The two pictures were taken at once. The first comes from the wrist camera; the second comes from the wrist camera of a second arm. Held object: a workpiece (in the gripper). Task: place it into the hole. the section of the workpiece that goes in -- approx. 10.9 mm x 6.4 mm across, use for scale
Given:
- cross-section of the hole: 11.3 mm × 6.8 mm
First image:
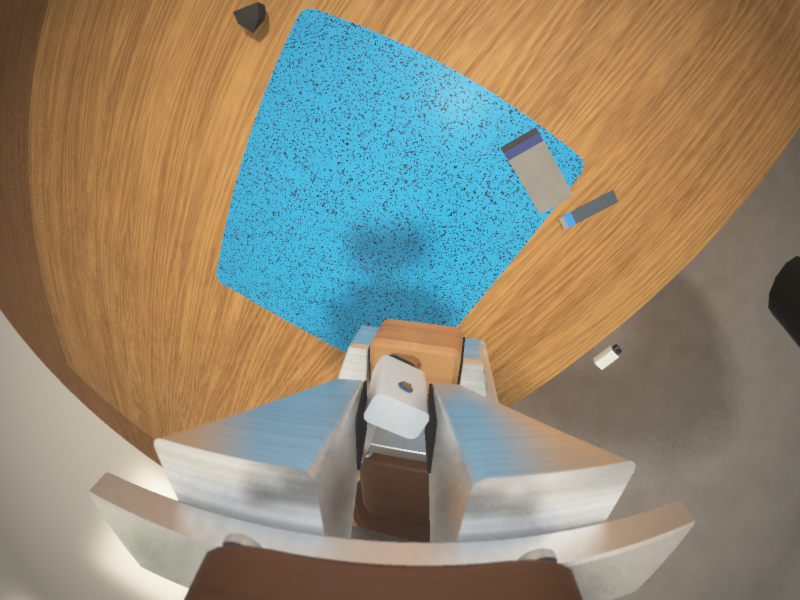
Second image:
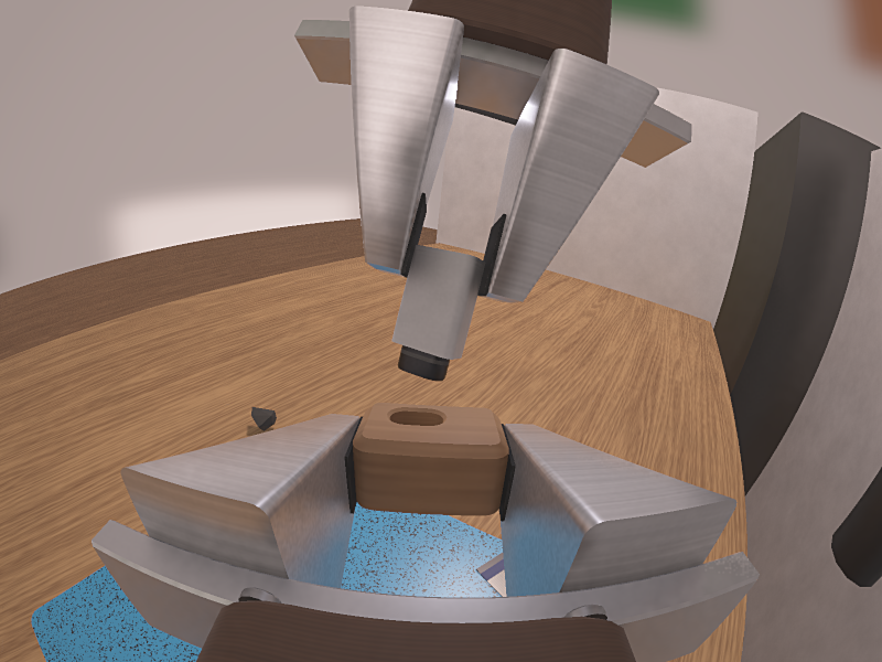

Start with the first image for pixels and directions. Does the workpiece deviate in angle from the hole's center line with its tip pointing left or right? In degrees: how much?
8.5 degrees left

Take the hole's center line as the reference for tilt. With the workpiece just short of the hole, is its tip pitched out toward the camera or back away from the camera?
Back away from the camera

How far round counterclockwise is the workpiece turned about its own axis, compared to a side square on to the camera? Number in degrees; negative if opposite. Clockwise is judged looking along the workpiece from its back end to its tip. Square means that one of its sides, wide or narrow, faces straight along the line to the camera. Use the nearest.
-24.5

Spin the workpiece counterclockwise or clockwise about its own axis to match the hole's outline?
counterclockwise

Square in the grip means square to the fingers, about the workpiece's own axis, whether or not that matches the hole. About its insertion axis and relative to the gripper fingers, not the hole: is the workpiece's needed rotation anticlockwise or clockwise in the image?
anticlockwise

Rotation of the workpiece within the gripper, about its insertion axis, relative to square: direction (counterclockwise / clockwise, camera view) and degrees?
clockwise, 24.5°

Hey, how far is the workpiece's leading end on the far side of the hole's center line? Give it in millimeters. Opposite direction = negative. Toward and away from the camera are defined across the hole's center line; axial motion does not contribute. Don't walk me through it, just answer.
-4

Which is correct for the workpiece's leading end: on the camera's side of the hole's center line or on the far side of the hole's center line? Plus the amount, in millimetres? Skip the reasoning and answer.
4 mm to the camera's side
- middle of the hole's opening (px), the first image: [403, 364]
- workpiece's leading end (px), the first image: [398, 366]
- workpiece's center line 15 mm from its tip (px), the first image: [397, 393]
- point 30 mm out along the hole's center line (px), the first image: [378, 428]
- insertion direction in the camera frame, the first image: [0.22, -0.39, 0.89]
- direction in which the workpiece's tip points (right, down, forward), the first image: [0.02, -0.27, 0.96]
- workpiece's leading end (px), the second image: [420, 373]
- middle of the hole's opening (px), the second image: [416, 416]
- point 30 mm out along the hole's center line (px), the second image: [422, 270]
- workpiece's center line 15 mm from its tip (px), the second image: [437, 304]
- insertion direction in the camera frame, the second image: [-0.05, 0.97, 0.24]
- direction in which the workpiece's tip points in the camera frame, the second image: [-0.24, 0.97, 0.09]
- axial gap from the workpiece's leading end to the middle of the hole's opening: 8 mm
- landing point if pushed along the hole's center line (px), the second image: [419, 407]
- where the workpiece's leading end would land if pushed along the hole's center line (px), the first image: [404, 352]

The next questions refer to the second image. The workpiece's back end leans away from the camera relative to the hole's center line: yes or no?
yes

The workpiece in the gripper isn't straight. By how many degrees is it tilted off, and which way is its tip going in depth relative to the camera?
7.9°, tip toward the camera
